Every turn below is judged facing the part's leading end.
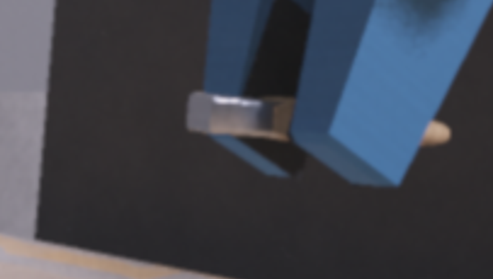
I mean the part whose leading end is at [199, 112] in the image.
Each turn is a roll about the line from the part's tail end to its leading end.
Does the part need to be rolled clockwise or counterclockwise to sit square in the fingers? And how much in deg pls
5° counterclockwise
